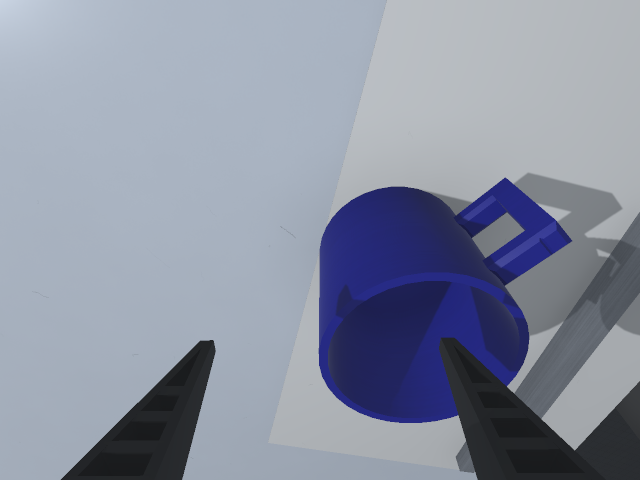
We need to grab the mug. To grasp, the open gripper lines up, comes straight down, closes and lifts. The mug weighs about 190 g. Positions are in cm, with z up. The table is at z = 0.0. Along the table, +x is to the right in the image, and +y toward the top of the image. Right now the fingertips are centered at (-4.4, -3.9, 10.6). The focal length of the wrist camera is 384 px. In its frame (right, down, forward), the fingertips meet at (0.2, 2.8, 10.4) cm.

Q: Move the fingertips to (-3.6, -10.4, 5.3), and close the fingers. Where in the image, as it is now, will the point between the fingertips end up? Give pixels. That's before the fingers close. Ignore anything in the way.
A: (339, 363)

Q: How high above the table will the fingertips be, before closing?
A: 5.3 cm

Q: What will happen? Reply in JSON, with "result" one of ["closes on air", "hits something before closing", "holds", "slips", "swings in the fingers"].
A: {"result": "holds"}
